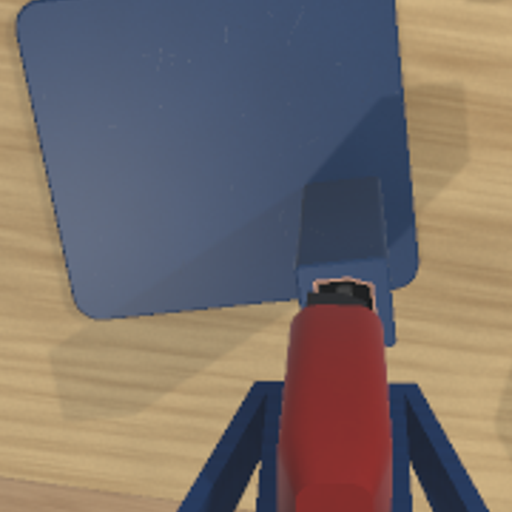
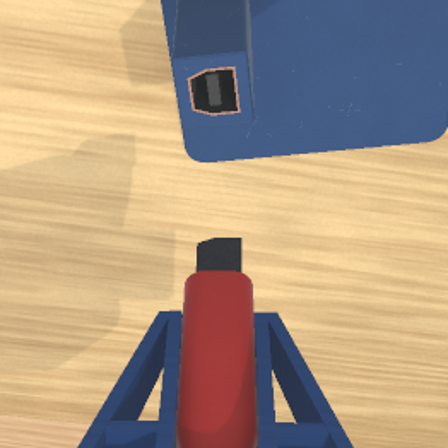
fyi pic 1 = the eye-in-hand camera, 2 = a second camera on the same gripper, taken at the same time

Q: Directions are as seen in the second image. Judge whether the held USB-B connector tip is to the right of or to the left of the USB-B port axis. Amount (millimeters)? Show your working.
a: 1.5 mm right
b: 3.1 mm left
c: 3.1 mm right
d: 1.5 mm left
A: Tip at (219, 255), USB-B port at (213, 92)
Gap along the axis ≈ 33.9 mm
Pushed straight in, it lands at (220, 145)
Its miss has a component of 7.9 px to the right
Scale that way ≈ 5.24 px/mm
Offset = 7.9 / 5.24 = 1.5 mm
So: a
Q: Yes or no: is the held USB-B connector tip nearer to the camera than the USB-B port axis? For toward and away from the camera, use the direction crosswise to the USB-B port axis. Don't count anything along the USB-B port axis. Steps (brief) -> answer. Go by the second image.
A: The second image: tip at (219, 255), USB-B port at (213, 92)
The first image: tip at (336, 322), USB-B port at (346, 307)
Let g be the gap along the axis, d the offset away from the second image's camera, and s the offset to the right in the second image
s ≈ 1.5 mm
In the second image it looks 26.6 mm out along the axis: 0.49 g + 0.87 d - 0.01 s = 26.6
In the first image it looks 1.8 mm out along the axis: 0.37 g - 0.93 d - 0.03 s = 1.8
Solving: g = 33.9 mm, d = 11.5 mm
So: no
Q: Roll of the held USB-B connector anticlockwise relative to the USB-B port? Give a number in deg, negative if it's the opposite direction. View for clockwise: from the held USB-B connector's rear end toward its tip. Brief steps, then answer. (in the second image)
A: Across its tip, its midline runs from (197, 255) to (240, 255)
Matched to the USB-B port, that would run from (197, 257) to (240, 253)
So it's rolled about 7° clockwise
So: -7
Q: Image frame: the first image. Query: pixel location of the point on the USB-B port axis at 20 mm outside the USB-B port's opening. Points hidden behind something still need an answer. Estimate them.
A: (346, 361)
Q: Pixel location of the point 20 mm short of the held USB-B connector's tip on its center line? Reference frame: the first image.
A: (335, 392)
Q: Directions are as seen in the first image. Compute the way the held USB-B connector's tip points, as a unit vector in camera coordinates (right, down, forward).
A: [0.00, -0.41, 0.91]
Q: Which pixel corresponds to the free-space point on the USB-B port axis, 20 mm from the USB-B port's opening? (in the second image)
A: (212, 150)
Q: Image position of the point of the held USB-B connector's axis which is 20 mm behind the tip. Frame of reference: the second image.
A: (218, 339)
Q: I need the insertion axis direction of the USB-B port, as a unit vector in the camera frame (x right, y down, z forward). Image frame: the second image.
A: [0.01, -0.67, 0.74]
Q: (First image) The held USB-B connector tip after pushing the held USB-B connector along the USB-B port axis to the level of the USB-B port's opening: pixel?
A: (337, 234)
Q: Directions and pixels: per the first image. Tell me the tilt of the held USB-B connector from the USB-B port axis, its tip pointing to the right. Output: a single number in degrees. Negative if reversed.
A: 0
